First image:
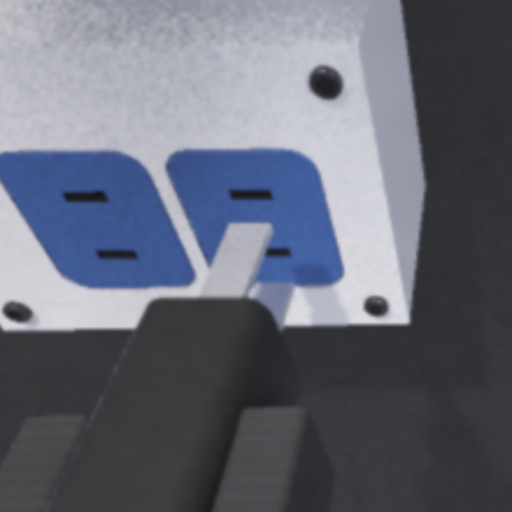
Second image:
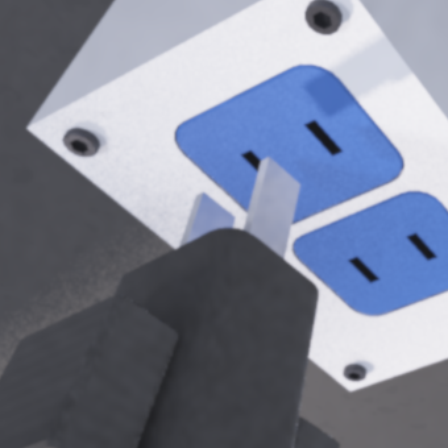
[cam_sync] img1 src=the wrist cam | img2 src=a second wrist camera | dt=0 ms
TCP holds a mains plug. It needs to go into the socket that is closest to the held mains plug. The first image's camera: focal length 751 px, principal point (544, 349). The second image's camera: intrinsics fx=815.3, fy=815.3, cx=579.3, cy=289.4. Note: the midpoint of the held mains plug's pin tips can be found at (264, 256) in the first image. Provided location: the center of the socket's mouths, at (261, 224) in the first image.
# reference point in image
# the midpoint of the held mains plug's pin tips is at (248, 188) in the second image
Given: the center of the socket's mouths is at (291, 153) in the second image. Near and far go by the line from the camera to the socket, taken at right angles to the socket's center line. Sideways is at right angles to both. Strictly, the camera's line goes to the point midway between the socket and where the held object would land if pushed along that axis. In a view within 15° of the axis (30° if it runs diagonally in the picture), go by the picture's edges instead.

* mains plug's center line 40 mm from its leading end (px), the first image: (184, 471)
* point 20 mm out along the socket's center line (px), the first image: (233, 307)
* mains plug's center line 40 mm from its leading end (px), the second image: (185, 421)
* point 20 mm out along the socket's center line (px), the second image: (263, 241)
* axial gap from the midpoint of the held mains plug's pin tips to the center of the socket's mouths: 10.8 mm
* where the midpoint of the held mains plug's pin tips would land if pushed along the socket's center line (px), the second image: (265, 143)
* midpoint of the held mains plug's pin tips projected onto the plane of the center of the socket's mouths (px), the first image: (278, 213)
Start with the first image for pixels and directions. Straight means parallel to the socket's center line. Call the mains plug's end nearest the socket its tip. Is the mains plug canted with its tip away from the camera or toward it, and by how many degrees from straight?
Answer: Tip toward the camera, 2°
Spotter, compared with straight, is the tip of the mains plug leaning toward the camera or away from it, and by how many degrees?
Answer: Toward the camera, 2°
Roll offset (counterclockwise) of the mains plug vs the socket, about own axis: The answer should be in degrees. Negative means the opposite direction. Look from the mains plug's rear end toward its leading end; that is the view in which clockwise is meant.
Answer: +2
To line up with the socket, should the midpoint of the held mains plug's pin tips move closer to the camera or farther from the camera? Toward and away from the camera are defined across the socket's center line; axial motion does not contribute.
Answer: farther
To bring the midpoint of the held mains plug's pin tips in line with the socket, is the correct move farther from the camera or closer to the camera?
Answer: farther
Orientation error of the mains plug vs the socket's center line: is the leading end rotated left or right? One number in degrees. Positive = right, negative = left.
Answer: +2
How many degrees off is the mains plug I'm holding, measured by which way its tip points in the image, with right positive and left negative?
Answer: 2°
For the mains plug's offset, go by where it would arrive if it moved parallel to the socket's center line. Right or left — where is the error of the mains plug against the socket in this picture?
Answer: Right
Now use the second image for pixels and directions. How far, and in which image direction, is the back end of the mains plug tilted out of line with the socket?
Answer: 3° to the right
